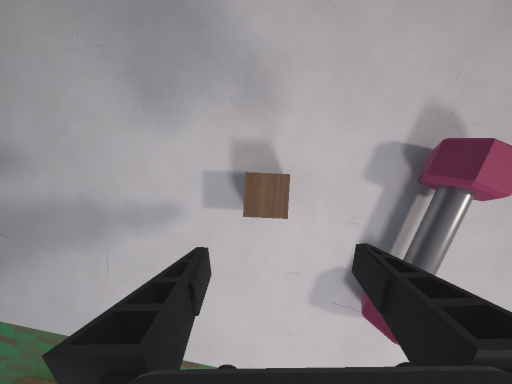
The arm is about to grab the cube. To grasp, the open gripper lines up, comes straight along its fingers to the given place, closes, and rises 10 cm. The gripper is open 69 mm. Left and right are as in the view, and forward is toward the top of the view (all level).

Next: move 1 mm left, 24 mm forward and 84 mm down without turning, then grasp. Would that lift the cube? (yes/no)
yes

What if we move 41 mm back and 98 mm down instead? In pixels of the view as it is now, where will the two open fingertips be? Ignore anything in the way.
[235, 259] and [303, 258]

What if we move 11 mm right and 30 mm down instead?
[239, 241] and [346, 238]
